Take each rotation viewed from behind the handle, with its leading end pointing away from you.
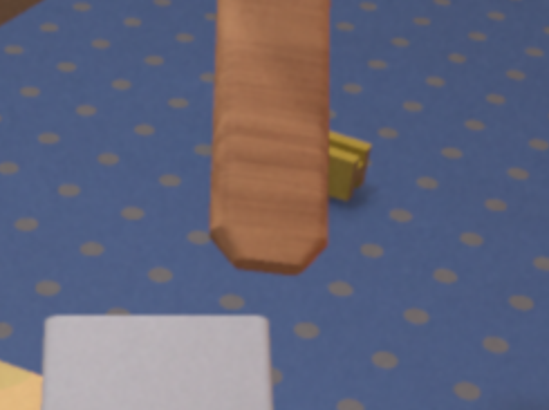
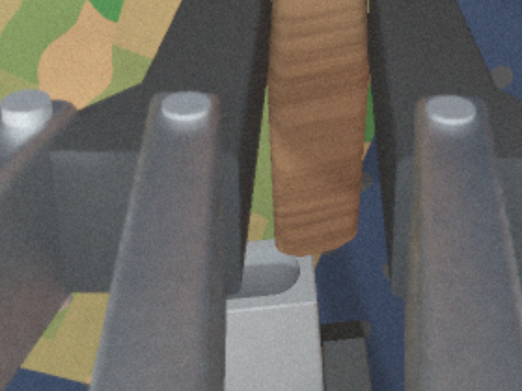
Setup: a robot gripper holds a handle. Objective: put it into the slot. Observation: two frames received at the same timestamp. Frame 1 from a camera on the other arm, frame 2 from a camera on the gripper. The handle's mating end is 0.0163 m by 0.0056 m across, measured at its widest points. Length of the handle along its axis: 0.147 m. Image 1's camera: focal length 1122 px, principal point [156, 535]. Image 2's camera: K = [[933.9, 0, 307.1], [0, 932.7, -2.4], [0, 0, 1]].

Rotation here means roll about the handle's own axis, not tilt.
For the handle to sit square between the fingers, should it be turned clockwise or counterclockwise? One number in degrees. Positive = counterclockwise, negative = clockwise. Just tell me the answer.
-16
